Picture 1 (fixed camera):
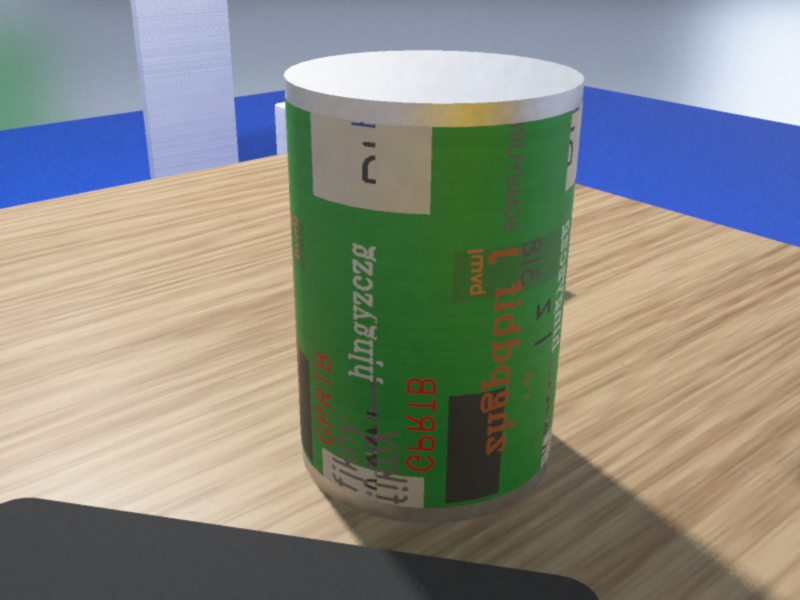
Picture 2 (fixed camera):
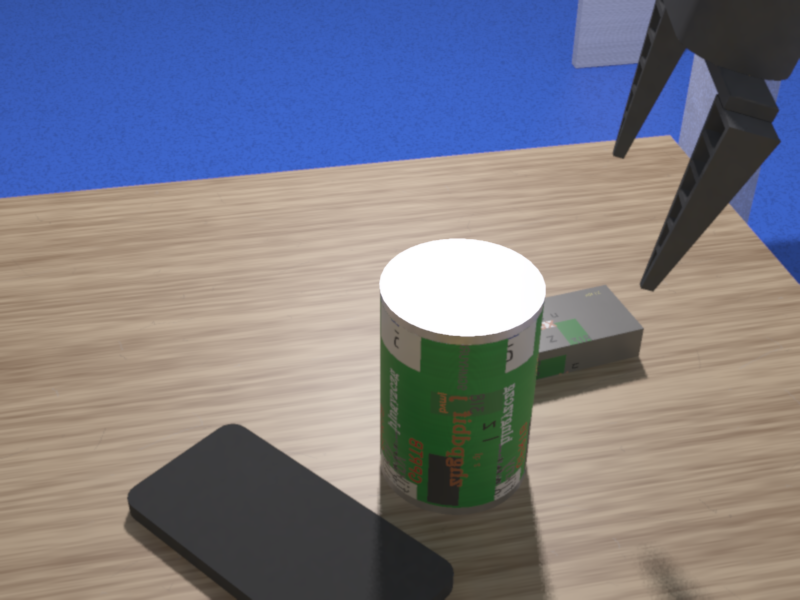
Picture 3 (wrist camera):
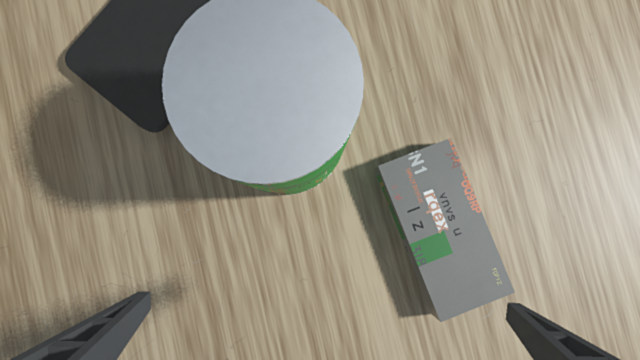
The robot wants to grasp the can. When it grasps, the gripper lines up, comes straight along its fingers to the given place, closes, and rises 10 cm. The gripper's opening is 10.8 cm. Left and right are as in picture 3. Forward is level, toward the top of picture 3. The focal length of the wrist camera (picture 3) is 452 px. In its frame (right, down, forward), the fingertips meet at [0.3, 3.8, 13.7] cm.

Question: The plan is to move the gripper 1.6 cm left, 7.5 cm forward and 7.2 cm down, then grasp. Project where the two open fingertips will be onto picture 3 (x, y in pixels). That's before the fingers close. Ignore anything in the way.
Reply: [176, 110] and [404, 117]

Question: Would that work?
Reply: Yes

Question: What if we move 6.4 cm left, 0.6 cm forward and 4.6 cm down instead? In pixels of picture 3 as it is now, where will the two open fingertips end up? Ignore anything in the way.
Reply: [34, 264] and [301, 272]

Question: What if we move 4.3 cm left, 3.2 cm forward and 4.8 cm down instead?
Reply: [92, 200] and [353, 208]

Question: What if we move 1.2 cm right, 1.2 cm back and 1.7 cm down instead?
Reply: [203, 327] and [521, 337]
